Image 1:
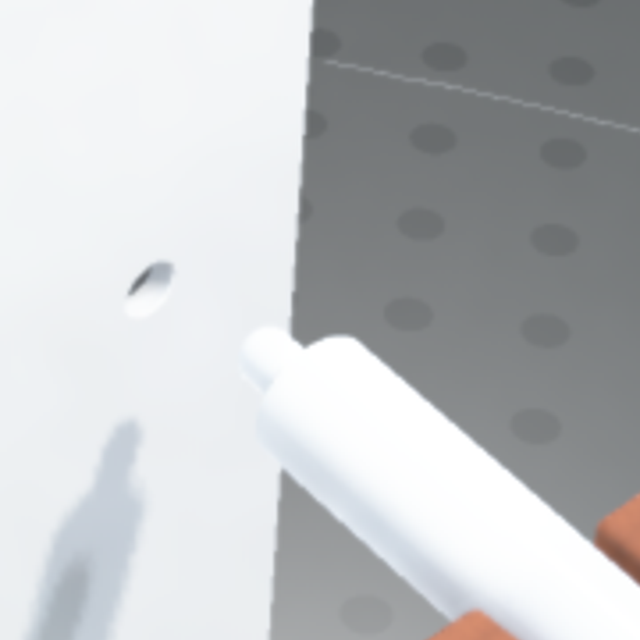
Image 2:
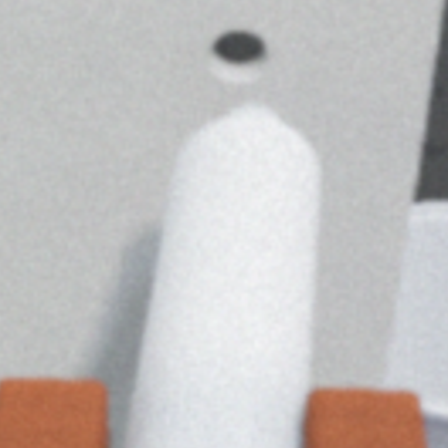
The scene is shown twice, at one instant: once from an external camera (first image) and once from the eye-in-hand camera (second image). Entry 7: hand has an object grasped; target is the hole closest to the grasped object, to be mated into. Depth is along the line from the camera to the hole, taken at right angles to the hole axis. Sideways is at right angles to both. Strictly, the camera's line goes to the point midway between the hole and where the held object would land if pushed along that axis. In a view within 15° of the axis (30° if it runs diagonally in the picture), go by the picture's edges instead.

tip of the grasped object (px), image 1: [256, 348]
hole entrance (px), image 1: [150, 289]
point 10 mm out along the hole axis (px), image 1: [230, 351]
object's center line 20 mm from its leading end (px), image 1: [413, 487]
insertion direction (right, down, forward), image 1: [-0.66, -0.49, 0.56]
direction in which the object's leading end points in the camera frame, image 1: [-0.61, -0.52, 0.60]
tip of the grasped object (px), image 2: [253, 125]
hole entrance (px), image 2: [238, 56]
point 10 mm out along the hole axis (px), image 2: [238, 119]
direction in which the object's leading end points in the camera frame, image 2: [0.14, -0.68, 0.72]
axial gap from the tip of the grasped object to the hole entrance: 11.8 mm
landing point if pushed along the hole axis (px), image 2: [253, 49]
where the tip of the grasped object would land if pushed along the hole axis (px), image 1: [162, 276]
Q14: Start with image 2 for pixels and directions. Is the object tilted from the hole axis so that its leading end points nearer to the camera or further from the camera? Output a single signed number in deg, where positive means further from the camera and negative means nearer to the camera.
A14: 0
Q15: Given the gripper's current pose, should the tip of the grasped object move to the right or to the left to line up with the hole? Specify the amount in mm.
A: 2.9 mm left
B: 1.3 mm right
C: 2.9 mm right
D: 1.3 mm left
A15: D
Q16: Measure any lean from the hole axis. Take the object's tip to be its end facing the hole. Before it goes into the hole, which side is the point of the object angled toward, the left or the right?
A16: It's angled toward the right.
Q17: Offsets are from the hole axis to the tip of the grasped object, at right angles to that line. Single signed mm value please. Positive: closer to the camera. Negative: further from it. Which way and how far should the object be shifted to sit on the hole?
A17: -0.7
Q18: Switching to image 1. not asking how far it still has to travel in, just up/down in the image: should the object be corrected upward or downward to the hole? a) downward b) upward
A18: a
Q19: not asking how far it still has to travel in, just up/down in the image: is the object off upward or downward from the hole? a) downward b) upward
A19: b
